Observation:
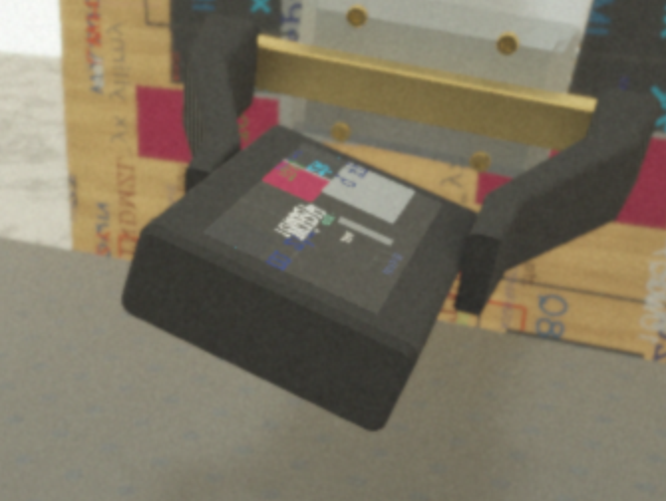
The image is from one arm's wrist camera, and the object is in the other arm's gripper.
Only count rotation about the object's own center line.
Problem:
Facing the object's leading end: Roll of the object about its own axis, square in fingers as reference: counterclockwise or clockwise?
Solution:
Clockwise

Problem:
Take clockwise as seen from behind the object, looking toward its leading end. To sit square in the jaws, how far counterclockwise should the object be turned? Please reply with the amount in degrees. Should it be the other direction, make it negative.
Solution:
-11

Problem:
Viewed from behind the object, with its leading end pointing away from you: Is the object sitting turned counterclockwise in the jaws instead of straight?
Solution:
Yes
